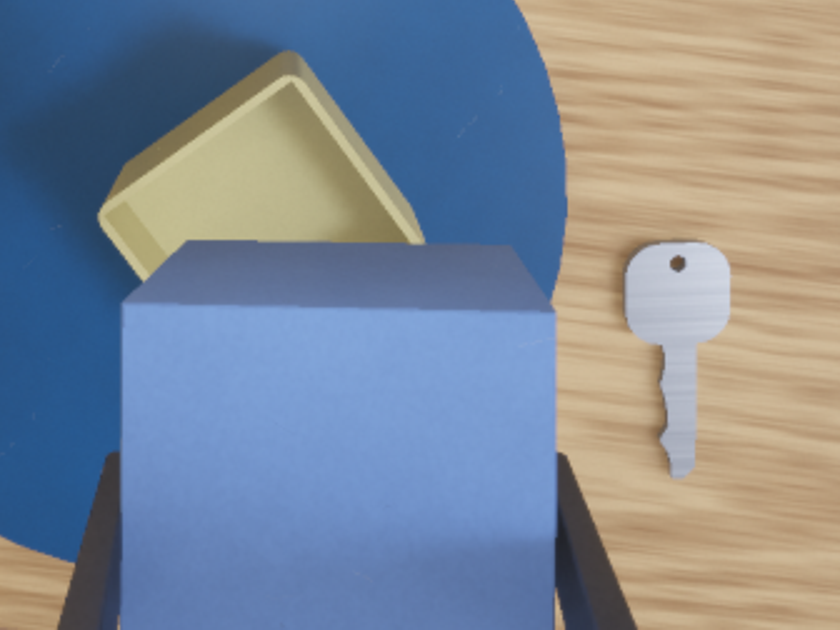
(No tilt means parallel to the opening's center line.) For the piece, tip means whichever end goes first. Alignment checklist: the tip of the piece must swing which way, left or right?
left
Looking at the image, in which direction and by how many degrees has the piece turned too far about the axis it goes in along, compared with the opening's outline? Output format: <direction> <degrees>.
clockwise 36
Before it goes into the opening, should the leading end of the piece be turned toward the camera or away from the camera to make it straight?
toward
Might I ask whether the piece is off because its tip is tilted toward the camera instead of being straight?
No
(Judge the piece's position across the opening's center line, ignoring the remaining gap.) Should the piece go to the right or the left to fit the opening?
It should go to the left.
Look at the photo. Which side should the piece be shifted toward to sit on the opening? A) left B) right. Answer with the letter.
A
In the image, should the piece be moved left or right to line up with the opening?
Left
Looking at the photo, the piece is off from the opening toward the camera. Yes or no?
Yes
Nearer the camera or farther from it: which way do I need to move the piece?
Farther from it.
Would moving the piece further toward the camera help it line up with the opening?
No
